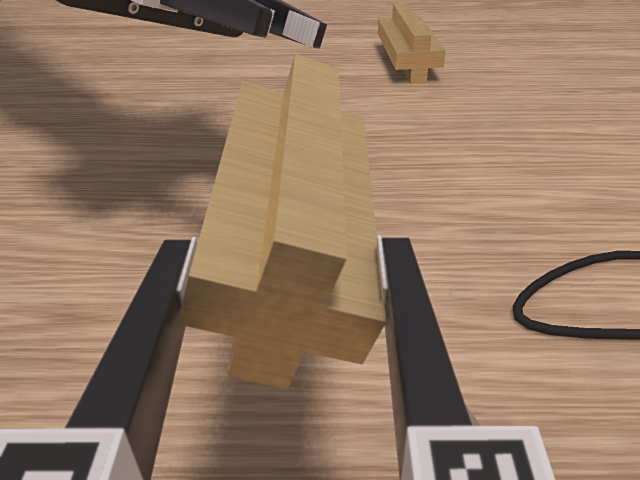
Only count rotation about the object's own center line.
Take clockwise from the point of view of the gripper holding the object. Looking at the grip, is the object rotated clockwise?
Yes

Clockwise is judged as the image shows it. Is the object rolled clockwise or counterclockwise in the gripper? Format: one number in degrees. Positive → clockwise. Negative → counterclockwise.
19

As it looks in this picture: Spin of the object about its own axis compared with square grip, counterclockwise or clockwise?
Clockwise
